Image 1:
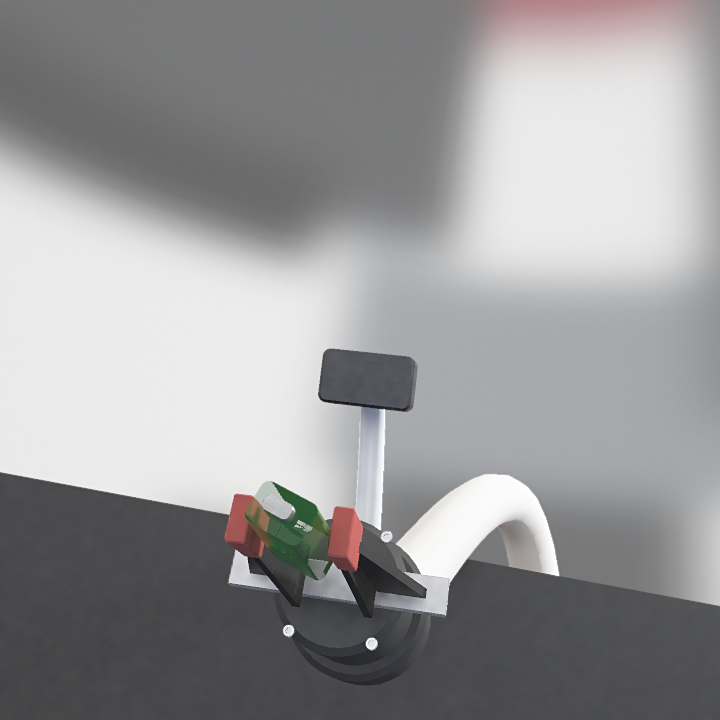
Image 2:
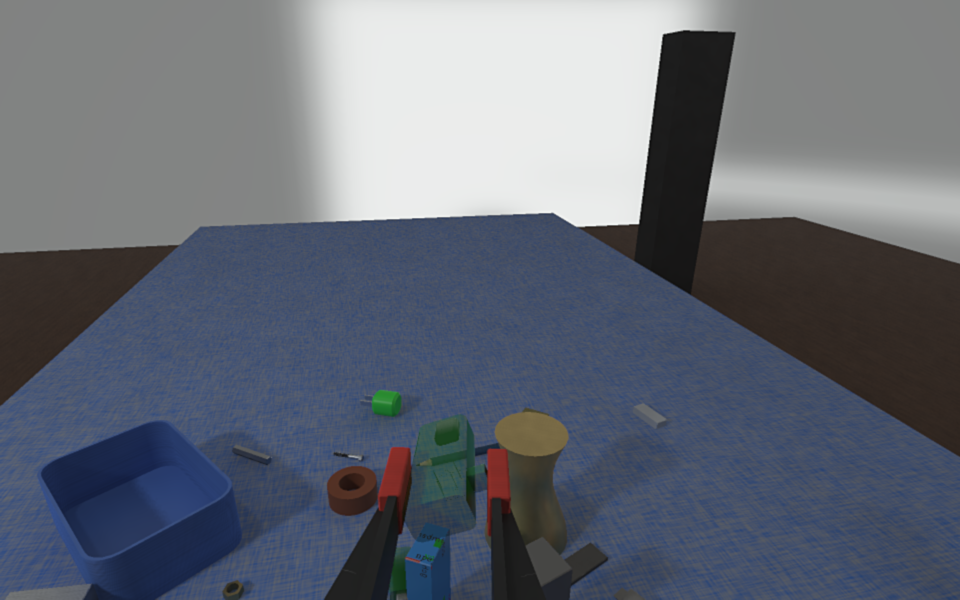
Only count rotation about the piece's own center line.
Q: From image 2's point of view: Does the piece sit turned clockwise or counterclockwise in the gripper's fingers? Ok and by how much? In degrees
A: counterclockwise, 20.4°

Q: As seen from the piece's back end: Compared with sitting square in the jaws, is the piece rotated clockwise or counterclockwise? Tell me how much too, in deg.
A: counterclockwise, 20.4°
